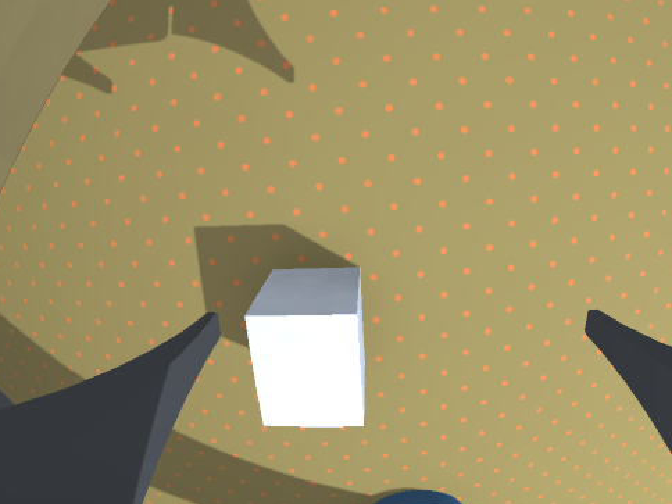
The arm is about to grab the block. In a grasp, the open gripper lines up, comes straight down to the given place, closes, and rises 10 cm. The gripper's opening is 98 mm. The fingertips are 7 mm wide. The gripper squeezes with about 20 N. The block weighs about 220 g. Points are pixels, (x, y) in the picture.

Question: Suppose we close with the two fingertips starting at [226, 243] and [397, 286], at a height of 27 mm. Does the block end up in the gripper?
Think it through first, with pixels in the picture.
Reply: Way in: clear.
The fingers overlap it by 42 mm from their tips.
They meet a corner or a slope.
That's too steep for friction to hold.
Answer: No.
